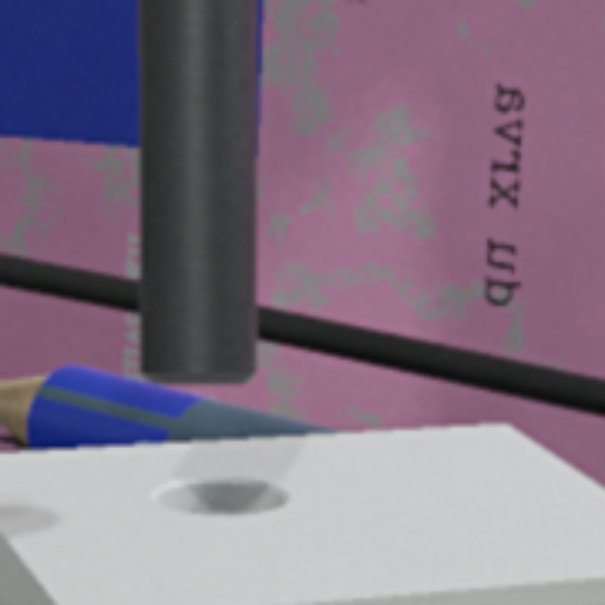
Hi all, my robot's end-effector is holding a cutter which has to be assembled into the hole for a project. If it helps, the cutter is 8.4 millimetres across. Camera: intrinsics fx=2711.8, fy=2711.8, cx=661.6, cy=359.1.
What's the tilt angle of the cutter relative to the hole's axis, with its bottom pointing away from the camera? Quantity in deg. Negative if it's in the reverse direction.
-14
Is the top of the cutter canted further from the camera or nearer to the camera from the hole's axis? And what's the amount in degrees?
further, 14°
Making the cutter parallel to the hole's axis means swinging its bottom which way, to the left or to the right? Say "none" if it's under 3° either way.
none
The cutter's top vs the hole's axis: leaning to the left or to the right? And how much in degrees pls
left, 2°
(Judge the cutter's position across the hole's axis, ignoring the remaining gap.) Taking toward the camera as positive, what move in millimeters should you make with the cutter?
-5.4 mm
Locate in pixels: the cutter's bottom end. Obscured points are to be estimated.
(198, 384)
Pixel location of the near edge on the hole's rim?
(220, 514)
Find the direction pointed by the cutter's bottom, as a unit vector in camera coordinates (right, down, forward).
[0.00, 1.00, 0.00]
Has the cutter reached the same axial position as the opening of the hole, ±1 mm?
no
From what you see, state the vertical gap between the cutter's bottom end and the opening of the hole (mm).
9.9 mm
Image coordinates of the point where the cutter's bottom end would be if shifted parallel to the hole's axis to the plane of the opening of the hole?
(195, 516)
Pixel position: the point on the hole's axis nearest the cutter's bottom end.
(224, 367)
